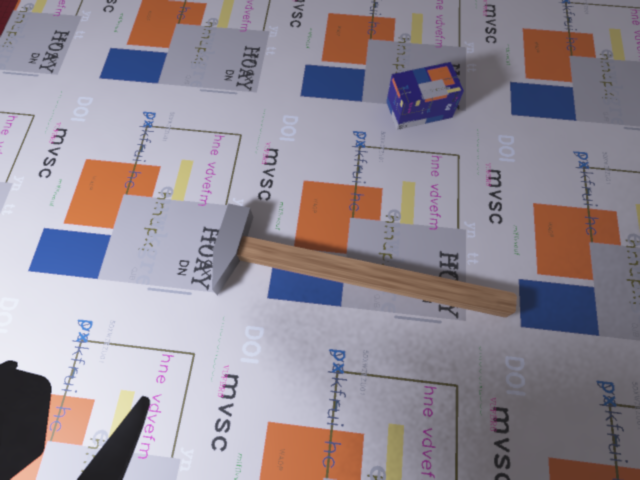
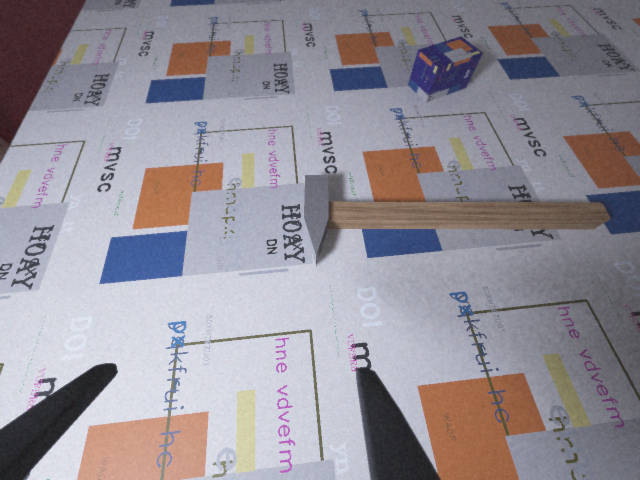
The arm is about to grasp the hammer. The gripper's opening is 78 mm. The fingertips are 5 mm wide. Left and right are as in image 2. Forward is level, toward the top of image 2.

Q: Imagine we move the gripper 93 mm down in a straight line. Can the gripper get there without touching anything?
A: Yes
